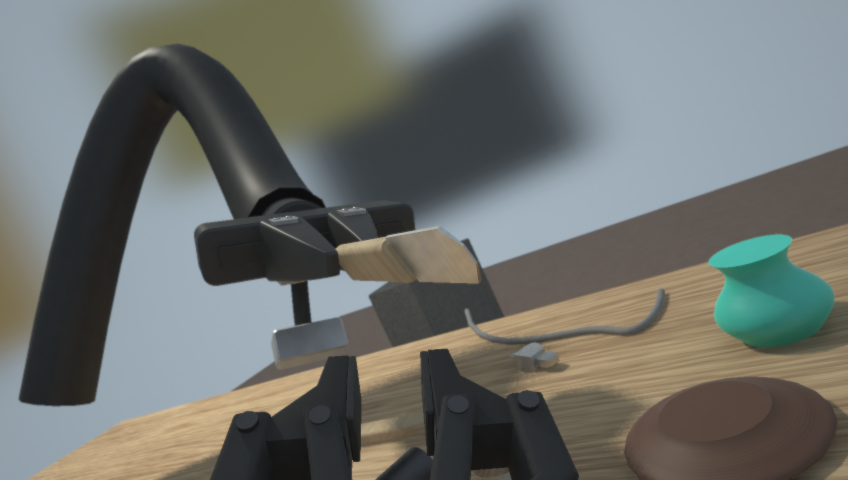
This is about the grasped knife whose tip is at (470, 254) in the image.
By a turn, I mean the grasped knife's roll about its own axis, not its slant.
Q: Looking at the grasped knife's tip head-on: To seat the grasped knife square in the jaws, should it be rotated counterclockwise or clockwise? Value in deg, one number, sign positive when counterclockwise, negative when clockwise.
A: -30.7

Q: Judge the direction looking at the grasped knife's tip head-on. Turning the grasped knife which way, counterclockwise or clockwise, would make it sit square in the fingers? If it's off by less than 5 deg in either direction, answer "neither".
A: clockwise

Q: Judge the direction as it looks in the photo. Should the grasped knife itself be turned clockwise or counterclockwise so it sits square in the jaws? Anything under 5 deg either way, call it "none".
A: clockwise
